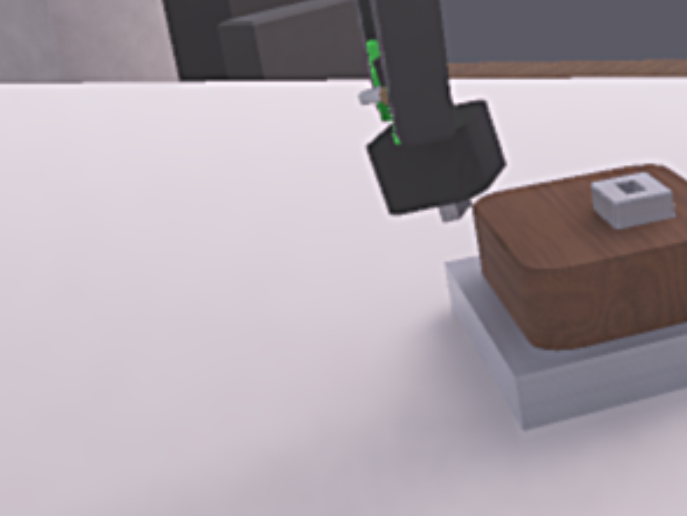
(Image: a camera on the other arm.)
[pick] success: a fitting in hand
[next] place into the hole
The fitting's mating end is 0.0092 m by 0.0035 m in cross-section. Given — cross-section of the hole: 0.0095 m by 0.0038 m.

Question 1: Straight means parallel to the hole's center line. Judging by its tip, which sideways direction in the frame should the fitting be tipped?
Left
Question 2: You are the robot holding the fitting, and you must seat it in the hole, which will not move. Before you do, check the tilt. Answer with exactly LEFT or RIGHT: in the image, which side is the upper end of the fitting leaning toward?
LEFT
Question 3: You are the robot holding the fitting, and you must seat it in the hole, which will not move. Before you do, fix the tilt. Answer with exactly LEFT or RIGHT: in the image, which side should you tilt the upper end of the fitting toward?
RIGHT
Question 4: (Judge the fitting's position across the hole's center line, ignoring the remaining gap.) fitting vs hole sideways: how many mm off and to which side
33.4 mm, left
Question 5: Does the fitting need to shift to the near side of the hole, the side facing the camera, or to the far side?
far
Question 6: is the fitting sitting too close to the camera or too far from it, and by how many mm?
too close to the camera, 4.2 mm
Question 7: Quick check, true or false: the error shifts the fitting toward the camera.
True
